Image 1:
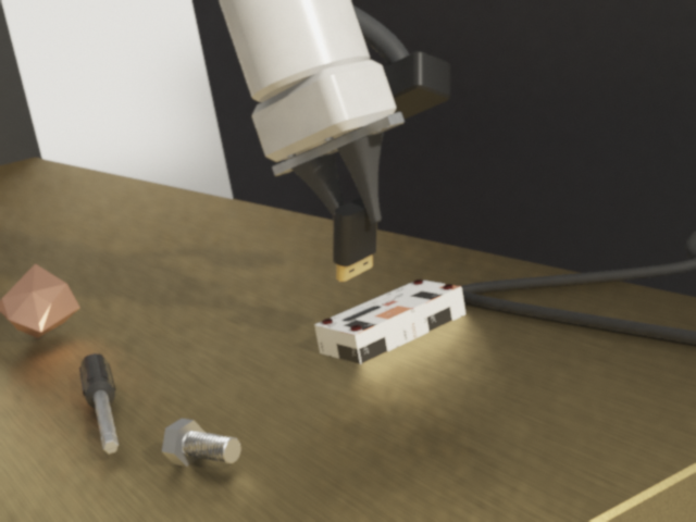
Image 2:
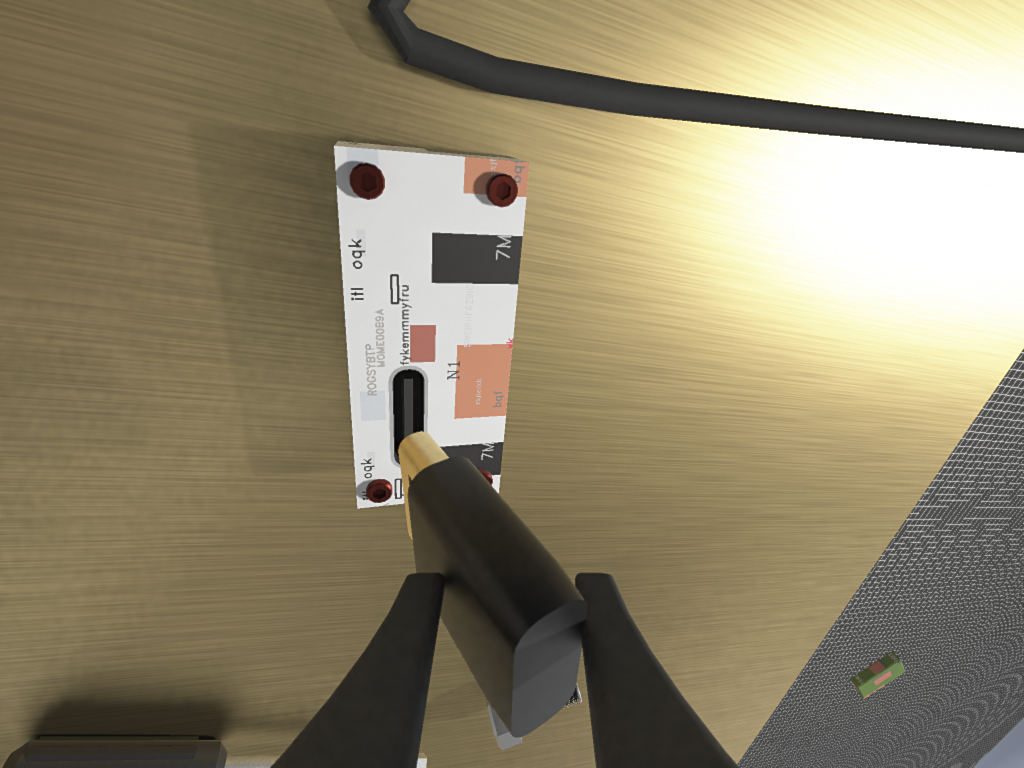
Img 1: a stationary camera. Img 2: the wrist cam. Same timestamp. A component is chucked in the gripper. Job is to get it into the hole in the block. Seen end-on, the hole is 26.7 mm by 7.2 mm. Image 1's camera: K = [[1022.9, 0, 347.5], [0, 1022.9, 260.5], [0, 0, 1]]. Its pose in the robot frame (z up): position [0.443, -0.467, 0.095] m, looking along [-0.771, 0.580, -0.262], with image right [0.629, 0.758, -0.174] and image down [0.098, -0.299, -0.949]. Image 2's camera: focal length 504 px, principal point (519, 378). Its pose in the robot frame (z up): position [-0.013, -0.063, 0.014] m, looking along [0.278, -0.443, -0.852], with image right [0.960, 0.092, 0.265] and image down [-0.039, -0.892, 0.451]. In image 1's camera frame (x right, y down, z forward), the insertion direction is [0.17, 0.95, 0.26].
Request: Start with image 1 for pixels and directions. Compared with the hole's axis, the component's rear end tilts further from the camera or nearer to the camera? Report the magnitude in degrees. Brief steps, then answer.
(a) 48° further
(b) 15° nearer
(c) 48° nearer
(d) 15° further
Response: If it were straight, the component would be seen about 74° from end-on
It's seen about 59° from end-on
Its rear end leans 74 - 59 = 15° nearer to the camera, so its leading end points further from the camera
Answer: b
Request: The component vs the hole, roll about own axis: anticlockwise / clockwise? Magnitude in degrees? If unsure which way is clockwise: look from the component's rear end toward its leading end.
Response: anticlockwise, 5°
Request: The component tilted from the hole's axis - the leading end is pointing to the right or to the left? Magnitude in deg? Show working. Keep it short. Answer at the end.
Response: Leading end at (354, 272)
30 mm back along its center line: (355, 226)
If it were straight, that would be at (345, 222)
The difference has a component of 9.1 px to the right
At about 1.78 px/mm, that's 9.1 / 1.78 = 5.1 mm
Its rear end leans asin(5.1 / 30) = 10° that way, so its leading end points to the left
Answer: left, 10°
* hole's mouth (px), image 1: (361, 313)
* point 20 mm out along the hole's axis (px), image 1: (355, 280)
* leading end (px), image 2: (419, 486)
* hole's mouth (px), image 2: (408, 419)
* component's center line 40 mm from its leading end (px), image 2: (537, 657)
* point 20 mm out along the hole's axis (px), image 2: (416, 470)
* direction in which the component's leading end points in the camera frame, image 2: [-0.55, -0.44, 0.71]
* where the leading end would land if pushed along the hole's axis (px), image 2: (409, 419)
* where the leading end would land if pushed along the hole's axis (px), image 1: (361, 313)
